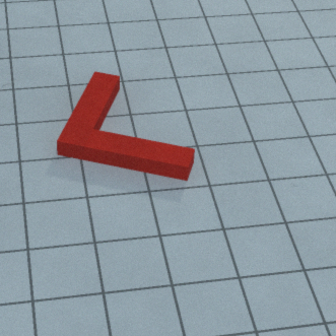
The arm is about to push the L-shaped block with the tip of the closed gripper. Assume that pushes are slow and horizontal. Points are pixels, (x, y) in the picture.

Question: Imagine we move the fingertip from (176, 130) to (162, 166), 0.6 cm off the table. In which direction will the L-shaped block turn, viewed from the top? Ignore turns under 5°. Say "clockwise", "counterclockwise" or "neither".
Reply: clockwise
